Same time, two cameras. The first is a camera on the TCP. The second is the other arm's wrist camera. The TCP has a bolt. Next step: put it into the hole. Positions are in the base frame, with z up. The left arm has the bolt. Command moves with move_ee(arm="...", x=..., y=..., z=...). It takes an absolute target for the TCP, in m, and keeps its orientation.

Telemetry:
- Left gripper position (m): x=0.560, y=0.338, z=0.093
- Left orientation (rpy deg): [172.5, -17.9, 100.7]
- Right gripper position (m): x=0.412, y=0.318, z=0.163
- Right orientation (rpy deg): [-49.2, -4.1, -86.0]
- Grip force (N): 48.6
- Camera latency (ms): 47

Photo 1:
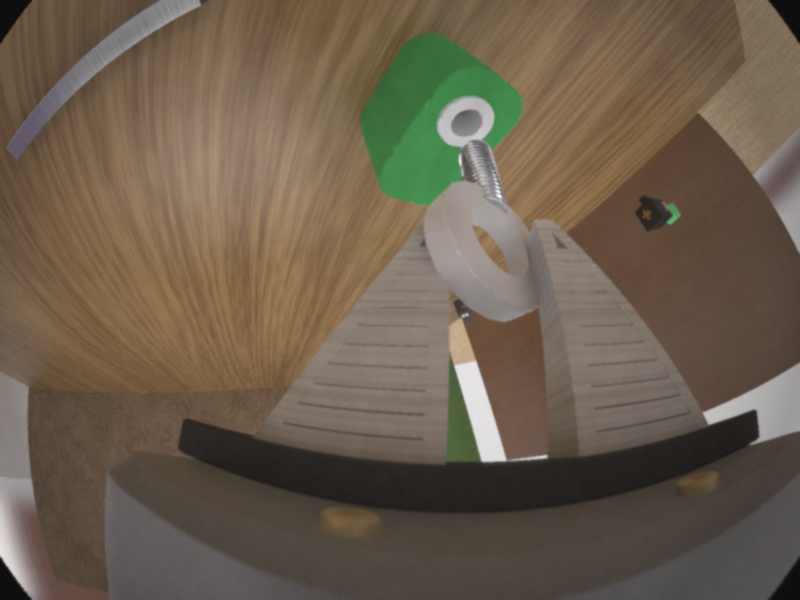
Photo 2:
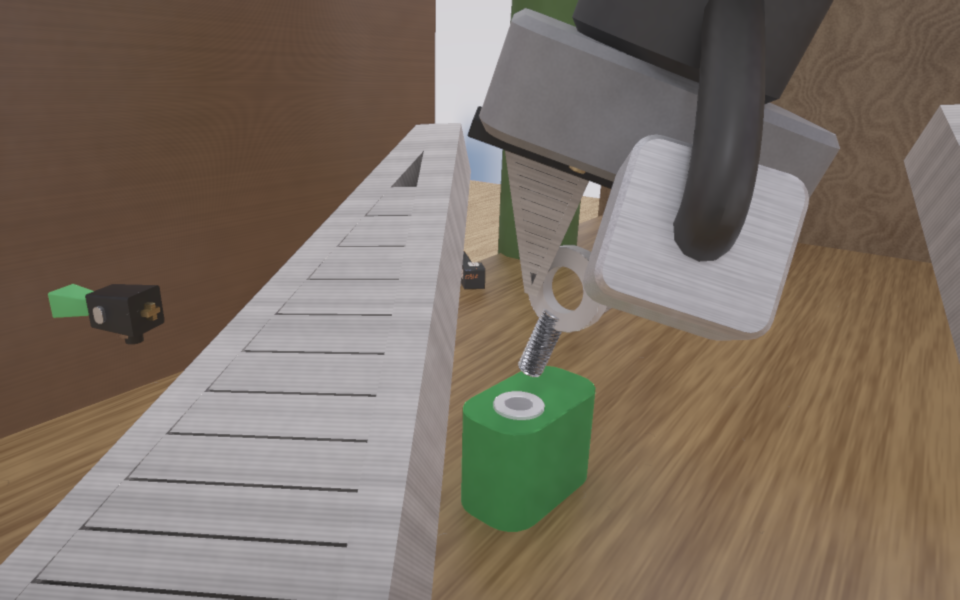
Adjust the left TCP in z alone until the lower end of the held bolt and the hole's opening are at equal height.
move_ee(arm="left", x=0.560, y=0.338, z=0.079)

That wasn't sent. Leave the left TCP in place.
move_ee(arm="left", x=0.560, y=0.338, z=0.093)
